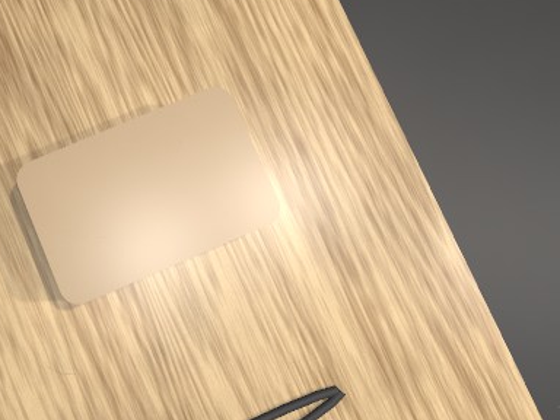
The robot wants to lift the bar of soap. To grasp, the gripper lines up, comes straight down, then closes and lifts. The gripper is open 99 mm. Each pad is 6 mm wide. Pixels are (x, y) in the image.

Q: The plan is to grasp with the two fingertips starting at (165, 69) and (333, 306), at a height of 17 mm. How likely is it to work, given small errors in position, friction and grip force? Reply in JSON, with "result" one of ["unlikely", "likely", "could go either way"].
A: {"result": "unlikely"}
